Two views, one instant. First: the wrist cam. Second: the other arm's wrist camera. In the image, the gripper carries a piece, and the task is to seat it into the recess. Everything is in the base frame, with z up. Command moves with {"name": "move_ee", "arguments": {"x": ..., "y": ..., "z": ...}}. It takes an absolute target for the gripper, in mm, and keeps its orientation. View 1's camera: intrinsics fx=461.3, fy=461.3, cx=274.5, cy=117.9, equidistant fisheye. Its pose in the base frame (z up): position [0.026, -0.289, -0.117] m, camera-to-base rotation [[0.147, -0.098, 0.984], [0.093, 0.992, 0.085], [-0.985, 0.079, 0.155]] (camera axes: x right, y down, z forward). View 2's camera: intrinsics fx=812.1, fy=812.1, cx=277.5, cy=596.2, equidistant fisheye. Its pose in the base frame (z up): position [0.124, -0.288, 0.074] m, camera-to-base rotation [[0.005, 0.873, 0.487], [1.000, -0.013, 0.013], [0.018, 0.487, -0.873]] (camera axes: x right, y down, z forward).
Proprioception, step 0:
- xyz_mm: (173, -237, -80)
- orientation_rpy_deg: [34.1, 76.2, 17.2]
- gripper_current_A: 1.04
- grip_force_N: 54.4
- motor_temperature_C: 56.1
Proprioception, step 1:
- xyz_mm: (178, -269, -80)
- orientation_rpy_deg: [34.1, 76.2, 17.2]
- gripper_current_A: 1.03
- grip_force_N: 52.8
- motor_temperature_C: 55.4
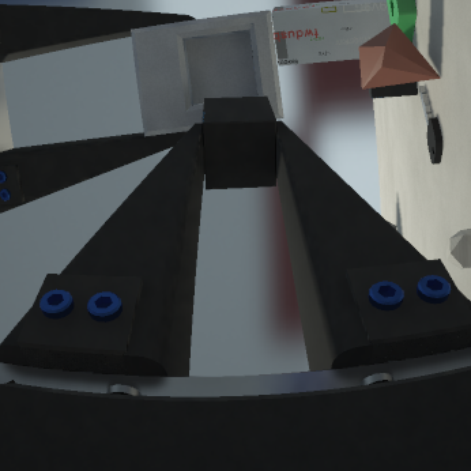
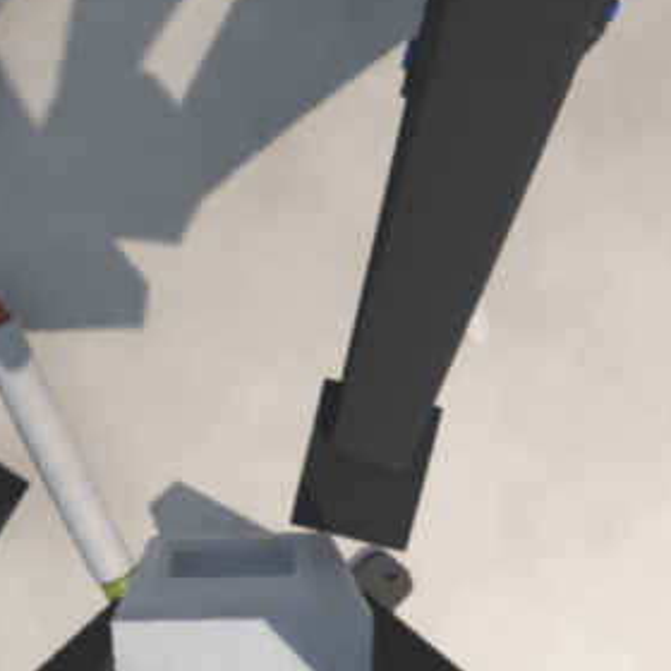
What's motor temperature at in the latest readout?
55.4 C

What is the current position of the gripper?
(178, -269, -80)

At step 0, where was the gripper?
(173, -237, -80)

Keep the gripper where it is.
{"name": "move_ee", "arguments": {"x": 178, "y": -269, "z": -80}}
